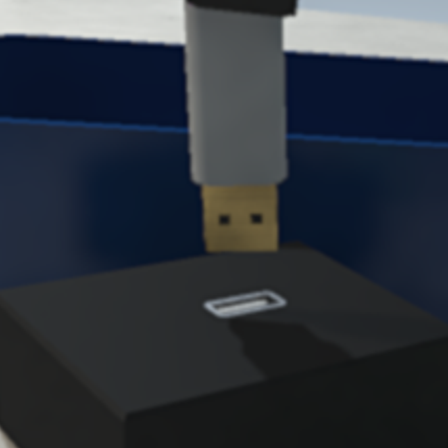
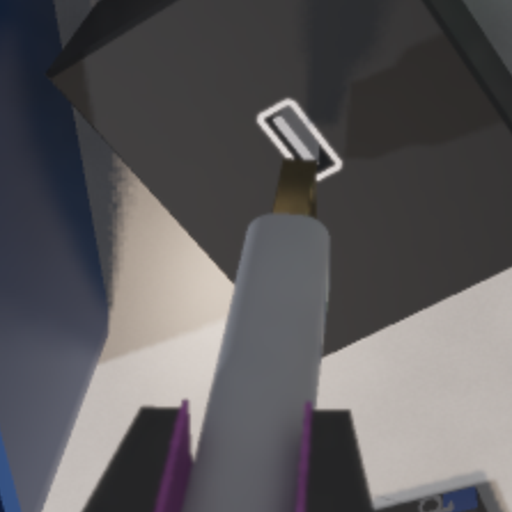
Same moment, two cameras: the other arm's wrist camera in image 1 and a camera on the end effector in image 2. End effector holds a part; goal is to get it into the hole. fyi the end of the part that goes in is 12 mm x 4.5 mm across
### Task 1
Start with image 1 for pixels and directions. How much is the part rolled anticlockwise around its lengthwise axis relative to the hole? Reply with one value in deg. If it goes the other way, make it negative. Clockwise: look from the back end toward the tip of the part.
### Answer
-34
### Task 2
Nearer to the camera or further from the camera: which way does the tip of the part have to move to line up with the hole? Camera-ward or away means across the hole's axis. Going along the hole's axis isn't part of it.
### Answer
Further
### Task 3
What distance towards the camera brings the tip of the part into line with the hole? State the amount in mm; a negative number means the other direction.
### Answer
-1
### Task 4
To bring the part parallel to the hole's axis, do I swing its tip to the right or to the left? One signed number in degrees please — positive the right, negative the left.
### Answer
-5
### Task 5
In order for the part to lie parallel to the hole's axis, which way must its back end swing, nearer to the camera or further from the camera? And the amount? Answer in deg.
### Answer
Nearer, 2 deg
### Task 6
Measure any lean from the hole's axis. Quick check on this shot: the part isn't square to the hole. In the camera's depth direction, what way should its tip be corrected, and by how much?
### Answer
Away from the camera, 2°
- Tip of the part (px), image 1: x=242, y=247
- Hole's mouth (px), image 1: x=245, y=304
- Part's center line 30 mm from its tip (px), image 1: x=235, y=68
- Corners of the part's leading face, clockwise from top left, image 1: x=207, y=244, x=277, y=243, x=277, y=251, x=206, y=252
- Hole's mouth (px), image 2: x=300, y=141
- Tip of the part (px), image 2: x=300, y=192
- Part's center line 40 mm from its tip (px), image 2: x=252, y=479
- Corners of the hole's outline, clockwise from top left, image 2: x=262, y=118, x=289, y=103, x=337, y=164, x=310, y=178
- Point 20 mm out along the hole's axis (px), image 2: x=286, y=231
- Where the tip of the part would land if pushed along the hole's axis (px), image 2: x=306, y=148
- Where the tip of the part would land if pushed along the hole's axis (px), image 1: x=239, y=305
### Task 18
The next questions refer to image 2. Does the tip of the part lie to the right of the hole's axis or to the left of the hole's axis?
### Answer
Right
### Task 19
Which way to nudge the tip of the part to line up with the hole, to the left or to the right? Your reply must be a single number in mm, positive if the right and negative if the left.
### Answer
-1
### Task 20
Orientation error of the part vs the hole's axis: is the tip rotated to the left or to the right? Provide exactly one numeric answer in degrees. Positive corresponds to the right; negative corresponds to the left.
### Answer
+1
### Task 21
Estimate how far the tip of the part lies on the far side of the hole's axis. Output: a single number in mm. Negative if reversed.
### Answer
+1
